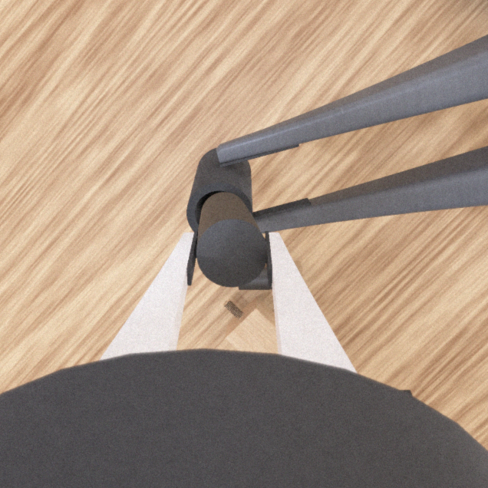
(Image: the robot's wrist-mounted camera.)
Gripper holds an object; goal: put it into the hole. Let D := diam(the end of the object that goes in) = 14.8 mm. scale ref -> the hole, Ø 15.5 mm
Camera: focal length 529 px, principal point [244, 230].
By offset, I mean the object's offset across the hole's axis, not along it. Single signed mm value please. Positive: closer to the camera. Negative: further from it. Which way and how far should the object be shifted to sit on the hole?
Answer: -5

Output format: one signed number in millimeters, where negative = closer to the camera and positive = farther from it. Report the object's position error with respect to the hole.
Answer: -5

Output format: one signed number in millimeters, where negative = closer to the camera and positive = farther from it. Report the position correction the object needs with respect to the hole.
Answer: 5

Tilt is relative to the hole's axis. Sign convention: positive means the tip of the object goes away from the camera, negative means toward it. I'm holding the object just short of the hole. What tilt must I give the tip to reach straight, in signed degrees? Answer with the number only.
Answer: -9.7

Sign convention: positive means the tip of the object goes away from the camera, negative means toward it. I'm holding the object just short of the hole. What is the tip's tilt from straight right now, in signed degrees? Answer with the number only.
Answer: 9.7

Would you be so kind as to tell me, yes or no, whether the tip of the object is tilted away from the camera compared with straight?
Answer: Yes

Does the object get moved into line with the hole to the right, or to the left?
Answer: left

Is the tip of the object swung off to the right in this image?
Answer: No.
